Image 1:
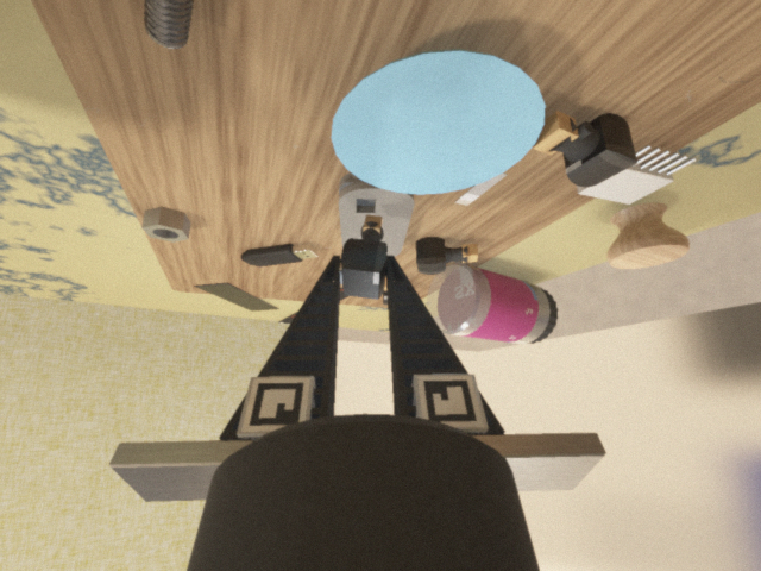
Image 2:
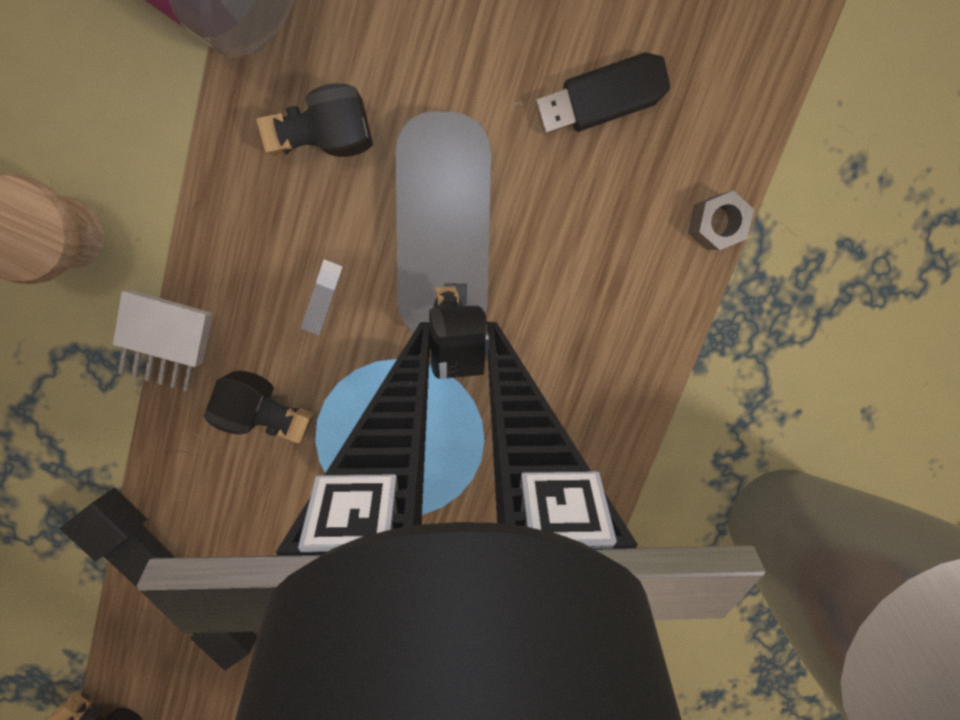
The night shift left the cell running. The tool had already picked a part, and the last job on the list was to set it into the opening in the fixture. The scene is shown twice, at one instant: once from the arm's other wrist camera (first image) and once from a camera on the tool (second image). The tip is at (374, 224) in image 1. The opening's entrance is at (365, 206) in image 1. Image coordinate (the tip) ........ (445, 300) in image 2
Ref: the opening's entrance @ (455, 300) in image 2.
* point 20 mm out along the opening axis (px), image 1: (365, 246)
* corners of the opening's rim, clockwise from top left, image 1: (356, 198), (376, 199), (374, 213), (356, 212)
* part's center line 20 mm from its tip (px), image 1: (367, 255)
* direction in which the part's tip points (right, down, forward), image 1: [0.13, -0.74, 0.65]
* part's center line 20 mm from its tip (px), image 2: (453, 328)
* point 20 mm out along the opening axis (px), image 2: (455, 305)
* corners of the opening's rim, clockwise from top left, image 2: (443, 283), (466, 283), (466, 316), (443, 316)
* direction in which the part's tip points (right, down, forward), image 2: [-0.20, -0.57, 0.79]
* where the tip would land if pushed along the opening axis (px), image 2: (445, 298)
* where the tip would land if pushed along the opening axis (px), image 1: (373, 207)
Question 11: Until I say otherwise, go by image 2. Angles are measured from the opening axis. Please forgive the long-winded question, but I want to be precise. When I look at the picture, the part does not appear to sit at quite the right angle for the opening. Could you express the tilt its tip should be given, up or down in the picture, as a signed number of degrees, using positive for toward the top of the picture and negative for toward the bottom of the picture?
-23°
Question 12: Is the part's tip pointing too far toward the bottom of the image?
No
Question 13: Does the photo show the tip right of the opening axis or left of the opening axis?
left
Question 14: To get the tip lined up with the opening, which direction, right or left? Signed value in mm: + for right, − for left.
3.7
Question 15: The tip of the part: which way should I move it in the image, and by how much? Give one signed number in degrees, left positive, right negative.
-9°
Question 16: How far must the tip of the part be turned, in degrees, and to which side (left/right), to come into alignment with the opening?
9 degrees, right
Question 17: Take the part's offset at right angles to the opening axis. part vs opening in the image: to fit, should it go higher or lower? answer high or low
low
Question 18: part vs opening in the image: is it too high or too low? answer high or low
high
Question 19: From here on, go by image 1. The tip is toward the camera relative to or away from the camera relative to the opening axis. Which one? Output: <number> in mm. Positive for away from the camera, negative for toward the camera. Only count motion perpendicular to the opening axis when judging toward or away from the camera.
0.8
